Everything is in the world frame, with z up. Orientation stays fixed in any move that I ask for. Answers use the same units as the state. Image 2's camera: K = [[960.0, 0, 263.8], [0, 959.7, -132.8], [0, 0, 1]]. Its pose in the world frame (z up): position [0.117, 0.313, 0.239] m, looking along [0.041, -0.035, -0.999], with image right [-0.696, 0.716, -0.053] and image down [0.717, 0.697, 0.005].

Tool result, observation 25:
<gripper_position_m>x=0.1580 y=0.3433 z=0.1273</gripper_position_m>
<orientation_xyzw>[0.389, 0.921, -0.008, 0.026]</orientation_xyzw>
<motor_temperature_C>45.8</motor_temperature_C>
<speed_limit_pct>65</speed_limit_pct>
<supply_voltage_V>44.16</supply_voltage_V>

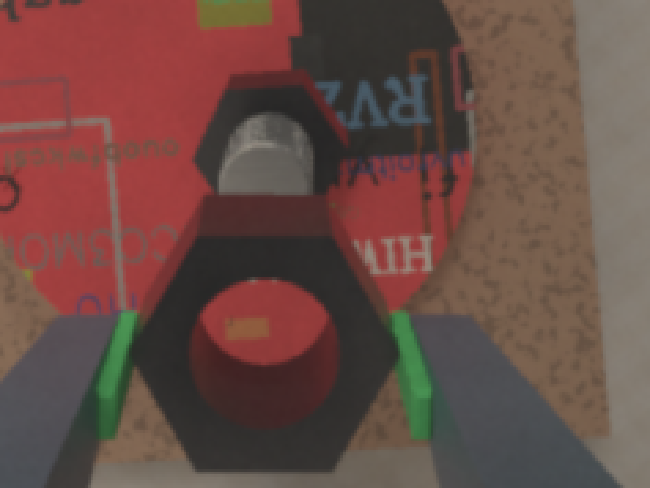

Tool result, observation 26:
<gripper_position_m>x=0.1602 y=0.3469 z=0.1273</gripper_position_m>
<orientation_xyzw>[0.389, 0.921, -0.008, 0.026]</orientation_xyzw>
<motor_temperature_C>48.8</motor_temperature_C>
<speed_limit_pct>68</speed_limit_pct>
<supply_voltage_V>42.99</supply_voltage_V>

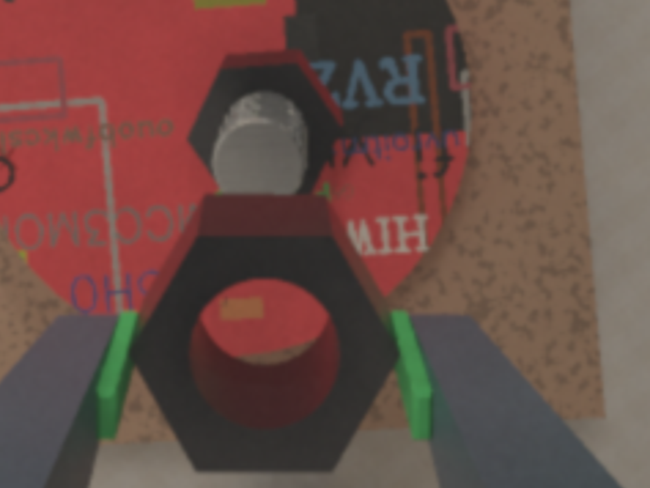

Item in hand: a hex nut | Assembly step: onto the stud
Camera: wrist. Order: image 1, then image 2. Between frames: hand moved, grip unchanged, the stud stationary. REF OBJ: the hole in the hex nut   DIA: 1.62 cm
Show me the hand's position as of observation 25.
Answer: x=0.1580 y=0.3433 z=0.1273
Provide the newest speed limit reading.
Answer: 68%
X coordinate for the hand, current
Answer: 0.1602 m
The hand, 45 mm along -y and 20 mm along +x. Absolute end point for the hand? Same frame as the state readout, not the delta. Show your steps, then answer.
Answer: Now at x=0.1602 y=0.3469 z=0.1273
Move by x=0.0200 y=-0.0450 z=0.0000
x: 0.1602 + 0.0200 = 0.1802
y: 0.3469 - 0.0450 = 0.3019
z: 0.1273 + 0.0000 = 0.1273
So: x=0.1802 y=0.3019 z=0.1273
